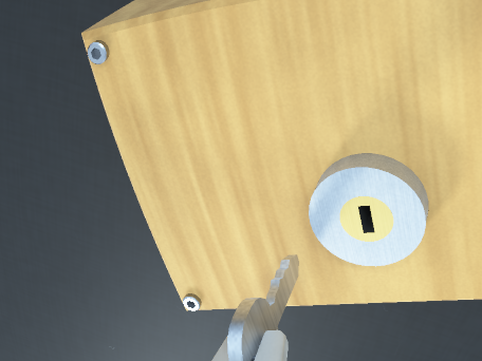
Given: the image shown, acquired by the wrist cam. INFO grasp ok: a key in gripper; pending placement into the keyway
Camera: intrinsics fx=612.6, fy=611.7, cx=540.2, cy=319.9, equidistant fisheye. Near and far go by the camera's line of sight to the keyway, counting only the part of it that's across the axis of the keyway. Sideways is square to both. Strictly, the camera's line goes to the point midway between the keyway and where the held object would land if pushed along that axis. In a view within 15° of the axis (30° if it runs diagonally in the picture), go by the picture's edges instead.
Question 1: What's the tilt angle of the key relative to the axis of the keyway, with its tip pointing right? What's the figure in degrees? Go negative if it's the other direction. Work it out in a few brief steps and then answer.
Tip at x=293, y=258
30 mm back along its center line: x=258, y=338
If it were straight, that would be at x=262, y=342
The difference has a component of 4.4 px left
At about 4.4 px/mm, that's 4.4 / 4.4 = 1.0 mm
Its back end leans asin(1.0 / 30) = 2° that way, so its tip points right
Final answer: 2
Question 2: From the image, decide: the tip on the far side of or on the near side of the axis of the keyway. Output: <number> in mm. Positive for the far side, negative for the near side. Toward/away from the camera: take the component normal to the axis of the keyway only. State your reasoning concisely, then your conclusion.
Tip at x=293, y=258, keyway at x=366, y=219
Gap along the axis ≈ 0.2 mm
Pushed straight in, it lands at x=294, y=257
Its miss has a component of 60.4 px to the far side
Scale that way ≈ 3.15 px/mm
Offset = 60.4 / 3.15 = 19.2 mm
Final answer: 19.2
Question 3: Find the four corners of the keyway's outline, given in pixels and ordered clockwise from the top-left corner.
x=357, y=206, x=369, y=205, x=374, y=232, x=363, y=233
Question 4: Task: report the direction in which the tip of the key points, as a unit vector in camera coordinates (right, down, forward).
[-0.04, -0.66, 0.75]
